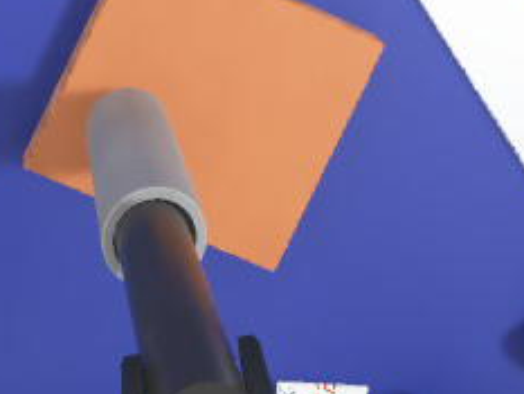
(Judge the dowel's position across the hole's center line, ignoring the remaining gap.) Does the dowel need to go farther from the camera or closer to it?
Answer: Farther from the camera, by 0.7 mm.

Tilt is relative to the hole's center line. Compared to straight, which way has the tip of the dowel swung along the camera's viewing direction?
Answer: Away from the camera

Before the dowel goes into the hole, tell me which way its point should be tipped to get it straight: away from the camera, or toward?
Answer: Toward

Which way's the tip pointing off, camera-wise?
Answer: Away from the camera.
